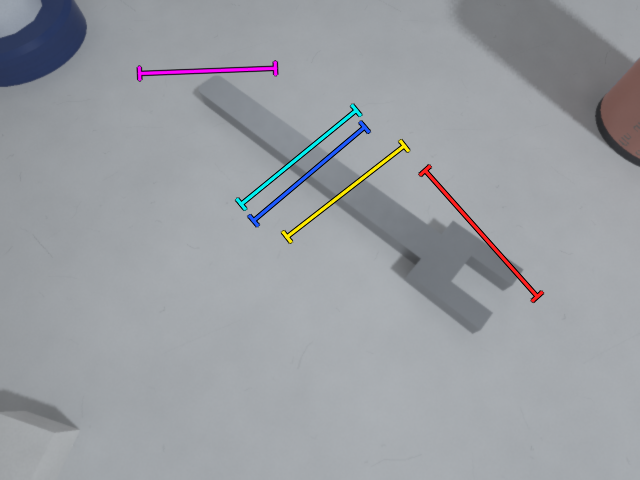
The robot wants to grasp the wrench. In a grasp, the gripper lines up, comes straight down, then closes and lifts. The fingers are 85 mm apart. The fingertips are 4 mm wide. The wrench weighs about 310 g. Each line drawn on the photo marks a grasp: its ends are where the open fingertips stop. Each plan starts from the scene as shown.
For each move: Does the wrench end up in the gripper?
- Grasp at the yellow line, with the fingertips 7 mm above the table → Yes.
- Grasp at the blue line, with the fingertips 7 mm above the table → Yes.
